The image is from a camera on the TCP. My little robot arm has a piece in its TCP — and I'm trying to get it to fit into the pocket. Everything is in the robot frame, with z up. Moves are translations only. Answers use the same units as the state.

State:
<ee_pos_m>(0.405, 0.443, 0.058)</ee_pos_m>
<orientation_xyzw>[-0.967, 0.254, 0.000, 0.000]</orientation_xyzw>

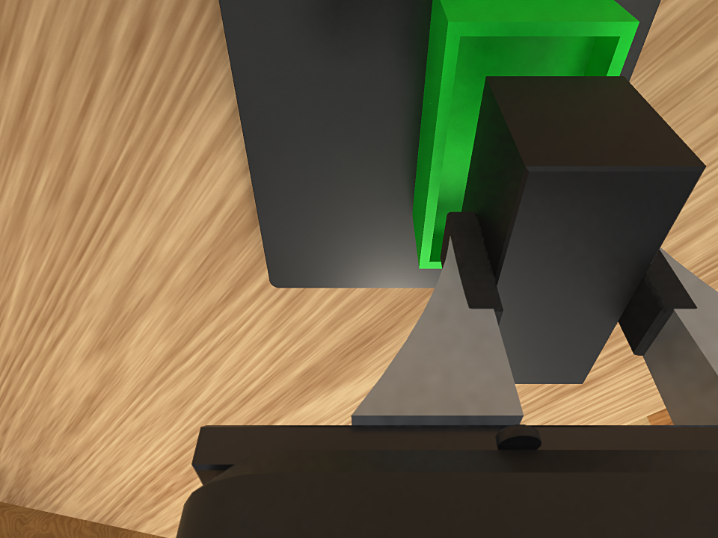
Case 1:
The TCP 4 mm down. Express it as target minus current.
(0.000, 0.000, -0.004)
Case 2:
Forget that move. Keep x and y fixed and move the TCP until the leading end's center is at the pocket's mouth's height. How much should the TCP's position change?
(0.000, 0.000, -0.010)
